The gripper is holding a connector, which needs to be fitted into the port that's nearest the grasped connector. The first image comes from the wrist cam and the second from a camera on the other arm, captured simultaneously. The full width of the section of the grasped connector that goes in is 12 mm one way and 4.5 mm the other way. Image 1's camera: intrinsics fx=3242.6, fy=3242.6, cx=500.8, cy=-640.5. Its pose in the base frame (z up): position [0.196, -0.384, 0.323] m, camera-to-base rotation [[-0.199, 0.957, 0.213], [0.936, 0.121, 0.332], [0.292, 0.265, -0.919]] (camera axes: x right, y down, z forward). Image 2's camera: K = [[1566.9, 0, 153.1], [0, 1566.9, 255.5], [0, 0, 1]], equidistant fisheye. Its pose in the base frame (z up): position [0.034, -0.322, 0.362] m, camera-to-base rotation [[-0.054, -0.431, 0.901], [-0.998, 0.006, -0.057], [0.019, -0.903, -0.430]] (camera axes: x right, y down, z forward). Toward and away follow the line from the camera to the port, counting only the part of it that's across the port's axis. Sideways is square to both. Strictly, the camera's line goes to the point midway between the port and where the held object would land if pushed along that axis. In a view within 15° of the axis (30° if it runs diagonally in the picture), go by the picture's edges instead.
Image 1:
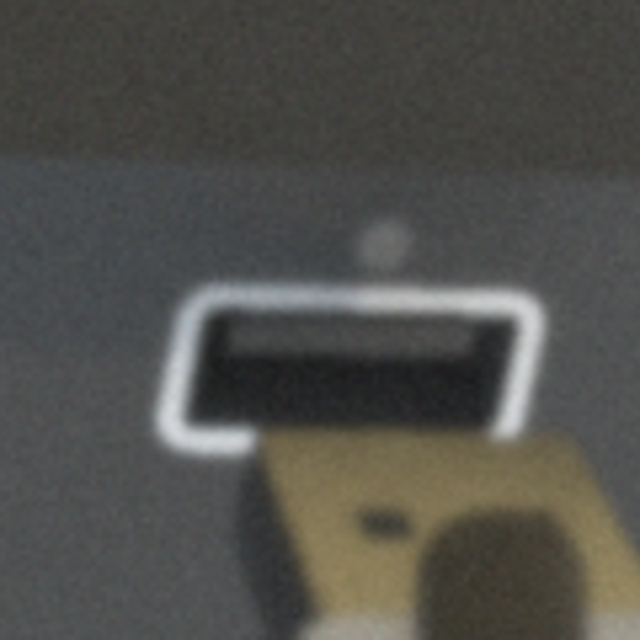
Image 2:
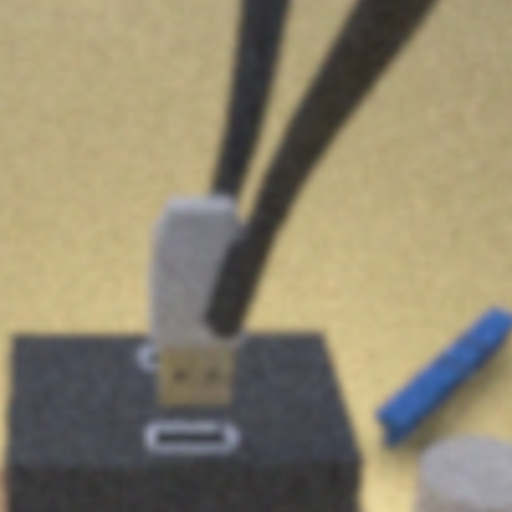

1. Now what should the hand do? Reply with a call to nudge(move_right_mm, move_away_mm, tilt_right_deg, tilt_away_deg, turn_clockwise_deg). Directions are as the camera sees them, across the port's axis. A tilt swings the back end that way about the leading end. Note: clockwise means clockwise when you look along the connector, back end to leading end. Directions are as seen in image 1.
nudge(0.1, 0.2, 0, 0, 0)

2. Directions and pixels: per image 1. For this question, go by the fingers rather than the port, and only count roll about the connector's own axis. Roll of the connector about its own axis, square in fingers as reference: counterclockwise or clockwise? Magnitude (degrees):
clockwise, 12 degrees
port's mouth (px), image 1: [353, 370]
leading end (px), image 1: [402, 485]
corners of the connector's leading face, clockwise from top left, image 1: [251, 427], [573, 431], [547, 541], [227, 541]
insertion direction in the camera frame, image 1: [-0.29, -0.27, 0.92]
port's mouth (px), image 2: [191, 437]
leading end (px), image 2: [194, 399]
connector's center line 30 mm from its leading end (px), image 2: [199, 237]
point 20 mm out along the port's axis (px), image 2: [195, 334]
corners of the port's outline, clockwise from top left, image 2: [153, 429], [227, 428], [230, 445], [154, 446]
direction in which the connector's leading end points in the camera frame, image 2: [-0.02, 0.90, 0.43]
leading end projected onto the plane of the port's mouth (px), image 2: [192, 437]
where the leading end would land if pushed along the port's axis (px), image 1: [349, 367]

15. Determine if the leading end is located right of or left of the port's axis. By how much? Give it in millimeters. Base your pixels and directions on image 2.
right, 0.2 mm
